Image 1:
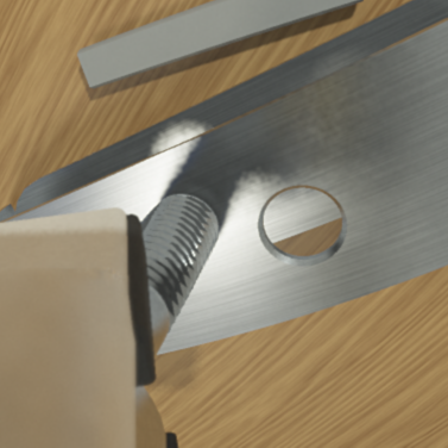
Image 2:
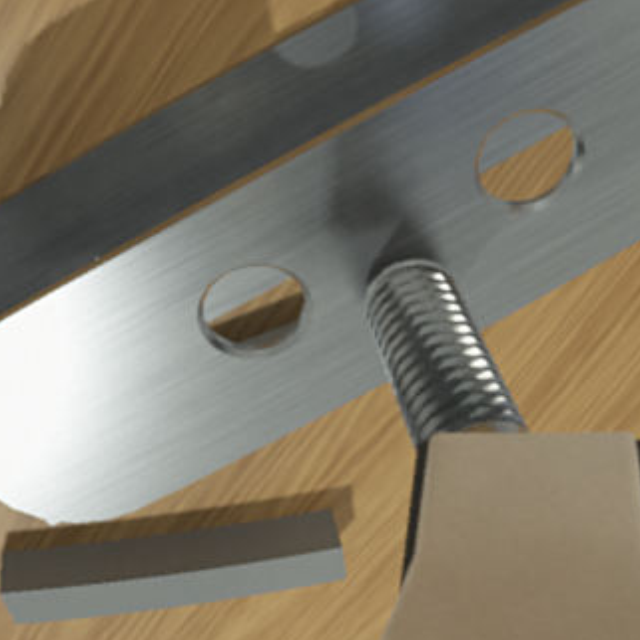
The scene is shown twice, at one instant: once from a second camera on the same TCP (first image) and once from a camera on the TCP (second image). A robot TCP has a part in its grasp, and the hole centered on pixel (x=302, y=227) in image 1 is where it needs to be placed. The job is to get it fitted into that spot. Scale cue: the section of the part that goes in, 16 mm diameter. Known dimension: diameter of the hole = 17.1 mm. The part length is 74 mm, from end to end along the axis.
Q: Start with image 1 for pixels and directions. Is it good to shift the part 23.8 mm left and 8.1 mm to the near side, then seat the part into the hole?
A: No. That move goes the wrong way. Tilt the part's back end 4° to the far side, pivoting on its tip. Move the part 23.8 mm right and 8.1 mm to the near side. Then slide it straight in.

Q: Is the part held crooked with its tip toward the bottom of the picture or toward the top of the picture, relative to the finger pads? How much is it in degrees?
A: 4° down
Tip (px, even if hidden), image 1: [184, 226]
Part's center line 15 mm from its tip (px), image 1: [163, 257]
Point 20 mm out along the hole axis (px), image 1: [294, 278]
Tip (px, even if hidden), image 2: [408, 294]
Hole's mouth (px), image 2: [255, 313]
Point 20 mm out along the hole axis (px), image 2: [273, 394]
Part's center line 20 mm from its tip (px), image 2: [444, 378]
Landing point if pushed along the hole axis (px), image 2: [405, 288]
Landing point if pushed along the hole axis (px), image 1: [186, 223]

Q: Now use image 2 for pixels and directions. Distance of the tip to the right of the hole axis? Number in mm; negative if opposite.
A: 24.8
